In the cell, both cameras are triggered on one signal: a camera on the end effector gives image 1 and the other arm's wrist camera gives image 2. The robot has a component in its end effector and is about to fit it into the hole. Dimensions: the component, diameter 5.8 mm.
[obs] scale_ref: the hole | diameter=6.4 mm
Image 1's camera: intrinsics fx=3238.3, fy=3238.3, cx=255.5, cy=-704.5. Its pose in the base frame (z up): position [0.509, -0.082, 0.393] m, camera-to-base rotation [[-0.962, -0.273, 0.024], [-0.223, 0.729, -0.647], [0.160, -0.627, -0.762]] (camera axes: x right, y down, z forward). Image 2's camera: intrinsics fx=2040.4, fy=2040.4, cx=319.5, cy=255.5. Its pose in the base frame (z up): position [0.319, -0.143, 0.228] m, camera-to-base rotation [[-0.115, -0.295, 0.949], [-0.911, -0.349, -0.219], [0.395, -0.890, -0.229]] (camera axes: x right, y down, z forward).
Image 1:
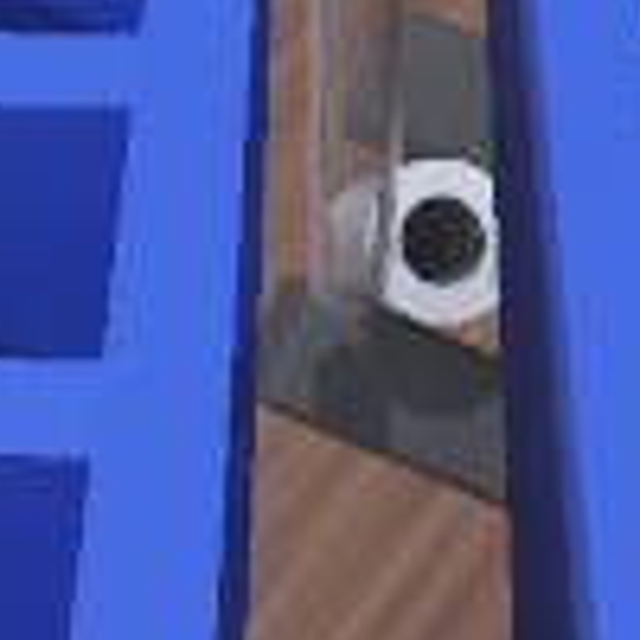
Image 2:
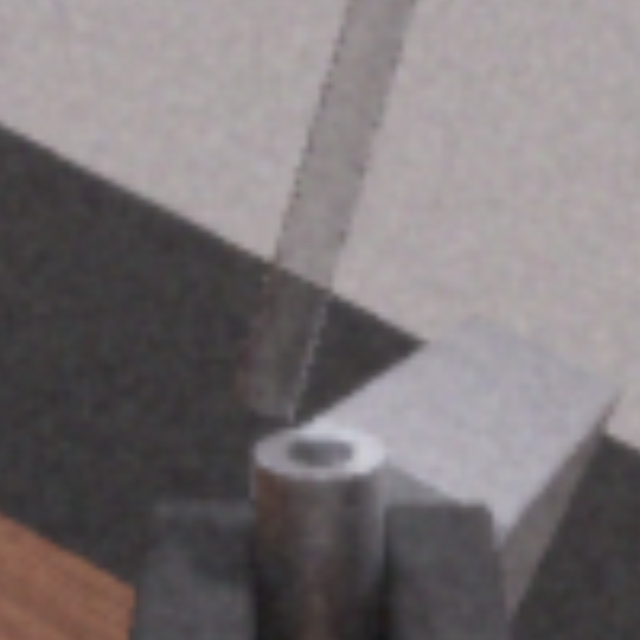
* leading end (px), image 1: (350, 279)
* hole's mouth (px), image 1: (442, 240)
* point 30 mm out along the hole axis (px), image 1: (499, 239)
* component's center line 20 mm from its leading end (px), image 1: (354, 177)
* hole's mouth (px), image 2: (320, 451)
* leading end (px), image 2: (262, 408)
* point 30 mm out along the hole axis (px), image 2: (320, 116)
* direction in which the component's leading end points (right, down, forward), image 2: [-0.28, 0.95, 0.10]
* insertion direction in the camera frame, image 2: [0.00, 0.95, 0.30]
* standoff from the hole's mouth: 2 mm
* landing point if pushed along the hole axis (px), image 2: (262, 427)
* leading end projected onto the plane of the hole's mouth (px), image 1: (348, 279)

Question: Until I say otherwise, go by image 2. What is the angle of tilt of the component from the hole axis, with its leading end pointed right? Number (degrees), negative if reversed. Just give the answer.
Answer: -17

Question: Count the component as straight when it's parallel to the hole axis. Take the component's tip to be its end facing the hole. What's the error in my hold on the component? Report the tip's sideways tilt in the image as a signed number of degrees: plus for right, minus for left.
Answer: -17°

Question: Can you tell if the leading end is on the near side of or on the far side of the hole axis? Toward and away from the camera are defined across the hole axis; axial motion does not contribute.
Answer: far side

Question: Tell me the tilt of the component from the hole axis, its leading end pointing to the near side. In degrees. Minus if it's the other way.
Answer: 11

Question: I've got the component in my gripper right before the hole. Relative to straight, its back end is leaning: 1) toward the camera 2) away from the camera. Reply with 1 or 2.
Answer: 2
